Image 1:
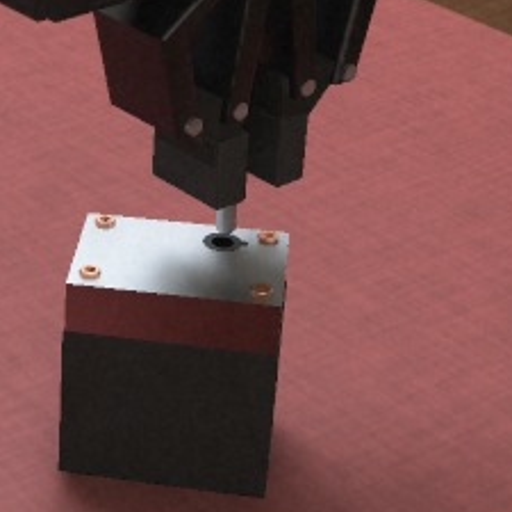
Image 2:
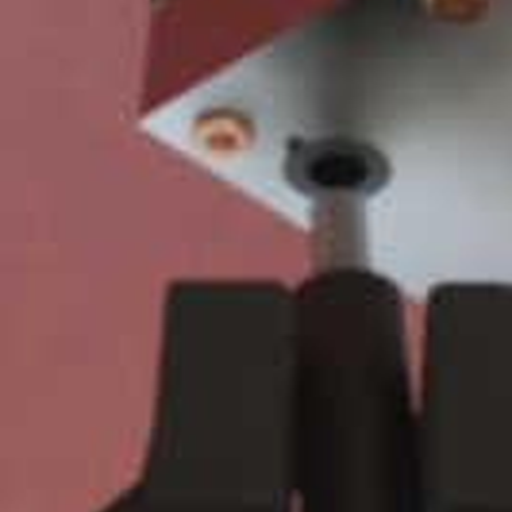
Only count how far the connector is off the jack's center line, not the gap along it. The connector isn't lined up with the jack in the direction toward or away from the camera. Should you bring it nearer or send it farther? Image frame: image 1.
Farther
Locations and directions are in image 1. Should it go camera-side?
No.
